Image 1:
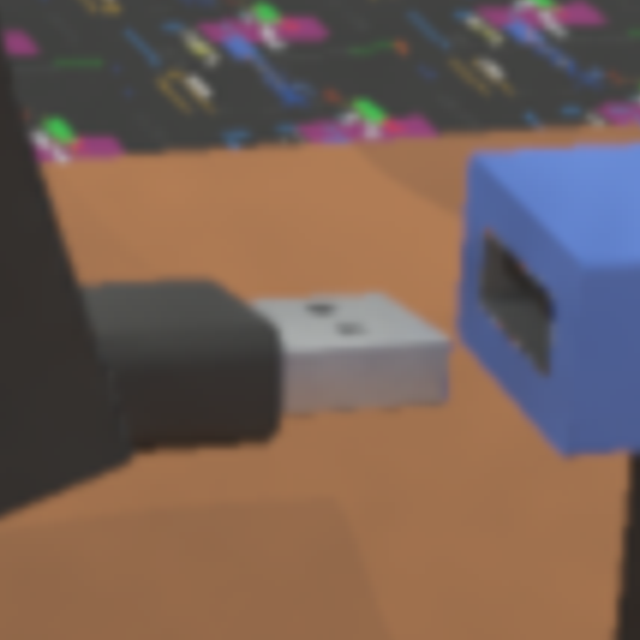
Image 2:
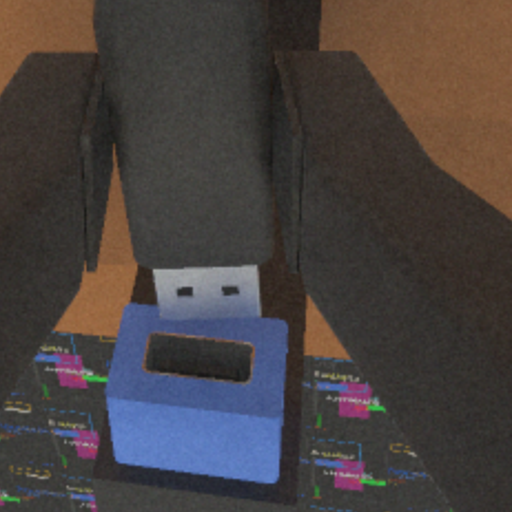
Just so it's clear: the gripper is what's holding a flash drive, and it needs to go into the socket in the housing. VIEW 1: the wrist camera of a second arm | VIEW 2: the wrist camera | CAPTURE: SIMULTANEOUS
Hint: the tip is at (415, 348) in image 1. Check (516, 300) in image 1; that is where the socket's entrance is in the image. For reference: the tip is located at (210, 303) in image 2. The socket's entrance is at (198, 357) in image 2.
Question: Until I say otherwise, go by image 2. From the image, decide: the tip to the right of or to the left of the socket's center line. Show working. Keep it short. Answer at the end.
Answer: Tip at (210, 303), socket at (198, 357)
Gap along the axis ≈ 6.4 mm
Pushed straight in, it lands at (210, 335)
Its miss has a component of 12.8 px to the right
Scale that way ≈ 8.1 px/mm
Offset = 12.8 / 8.1 = 1.6 mm
=> Right
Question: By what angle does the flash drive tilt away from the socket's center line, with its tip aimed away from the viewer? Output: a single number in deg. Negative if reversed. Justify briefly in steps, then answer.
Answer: Tip at (210, 303)
30 mm back along its center line: (192, 129)
If it were straight, that would be at (205, 124)
The difference has a component of 4.4 px toward the viewer
At about 6.82 px/mm, that's 4.4 / 6.82 = 0.6 mm
Its back end leans asin(0.6 / 30) = 1° that way, so its tip points away from the viewer
=> 1
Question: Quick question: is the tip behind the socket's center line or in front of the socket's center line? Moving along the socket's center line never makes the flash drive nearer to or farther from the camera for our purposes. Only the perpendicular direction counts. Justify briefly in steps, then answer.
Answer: Image 2: tip at (210, 303), socket at (198, 357)
Image 1: tip at (415, 348), socket at (516, 300)
Let g be the gap along the axis, d the offset away from image 2's camera, and s the offset to the right in image 2
s ≈ 1.6 mm
In image 2 it looks 6.1 mm out along the axis: 0.55 g + 0.84 d - 0.01 s = 6.1
In image 1 it looks 6.8 mm out along the axis: 0.93 g + 0.09 d + 0.34 s = 6.8
Solving: g = 6.4 mm, d = 3.1 mm
=> Behind
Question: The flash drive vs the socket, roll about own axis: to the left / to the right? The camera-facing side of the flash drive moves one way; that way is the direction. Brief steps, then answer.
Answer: Across its tip, its midline runs from (160, 305) to (260, 302)
Matched to the socket, that would run from (161, 299) to (259, 307)
So it's rolled about 8° to the right
=> Right
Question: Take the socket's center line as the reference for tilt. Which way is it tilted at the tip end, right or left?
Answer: right
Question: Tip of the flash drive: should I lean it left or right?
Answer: Left.
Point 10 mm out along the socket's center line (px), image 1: (373, 310)
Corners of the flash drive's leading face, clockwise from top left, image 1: (383, 292), (452, 337), (449, 406), (380, 358)
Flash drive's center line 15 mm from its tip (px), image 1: (200, 361)
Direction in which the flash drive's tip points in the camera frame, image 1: [0.92, 0.02, 0.38]
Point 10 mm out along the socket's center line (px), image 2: (196, 307)
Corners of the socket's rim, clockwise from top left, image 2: (150, 333), (252, 344), (249, 383), (143, 370)
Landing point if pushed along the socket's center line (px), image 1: (506, 341)
